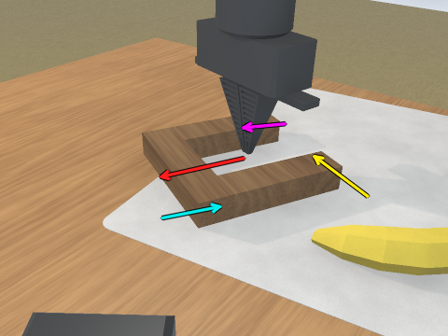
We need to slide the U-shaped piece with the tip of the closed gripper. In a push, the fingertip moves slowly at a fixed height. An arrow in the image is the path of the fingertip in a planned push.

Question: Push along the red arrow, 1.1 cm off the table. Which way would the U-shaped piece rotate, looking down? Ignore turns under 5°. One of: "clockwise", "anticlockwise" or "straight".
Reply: straight
